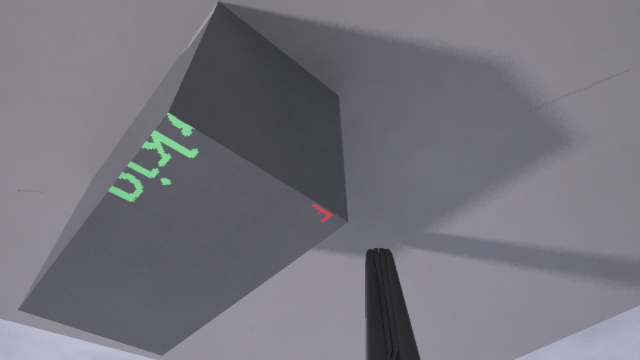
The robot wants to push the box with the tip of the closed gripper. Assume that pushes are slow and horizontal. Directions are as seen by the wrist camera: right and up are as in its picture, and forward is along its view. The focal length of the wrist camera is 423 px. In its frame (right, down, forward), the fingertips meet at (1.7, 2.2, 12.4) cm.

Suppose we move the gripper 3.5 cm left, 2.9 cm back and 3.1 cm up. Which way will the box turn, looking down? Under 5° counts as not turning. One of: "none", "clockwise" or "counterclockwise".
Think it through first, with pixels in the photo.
The push goes from (377, 255) to (238, 141).
In the photo, it goes mostly left.
The center of mass is at (187, 196). Projected to the push's height, it's at (197, 164).
The push's line passes above the center of mass.
Pushing left, above the center of mass, turns it counterclockwise.
Answer: counterclockwise
